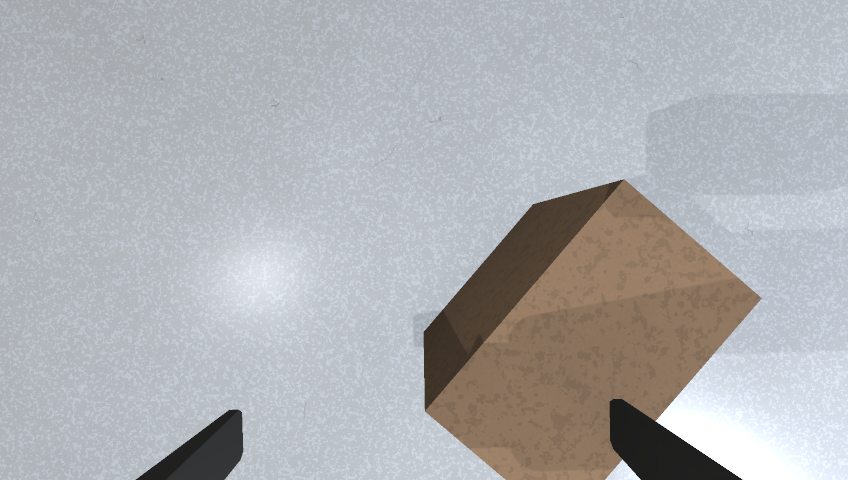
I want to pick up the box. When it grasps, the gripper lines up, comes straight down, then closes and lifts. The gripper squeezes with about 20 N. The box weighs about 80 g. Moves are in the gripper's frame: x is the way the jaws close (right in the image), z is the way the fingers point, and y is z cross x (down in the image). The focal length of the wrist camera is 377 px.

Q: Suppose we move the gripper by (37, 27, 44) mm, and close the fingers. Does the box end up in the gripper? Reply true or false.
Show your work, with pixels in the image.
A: Open fingertips: (396, 439) and (649, 432)
Their height above the table: 38 mm
Way in: clear.
The fingers overlap it by 44 mm from their tips.
They meet a corner or a slope.
That's too steep for friction to hold.
Answer: false
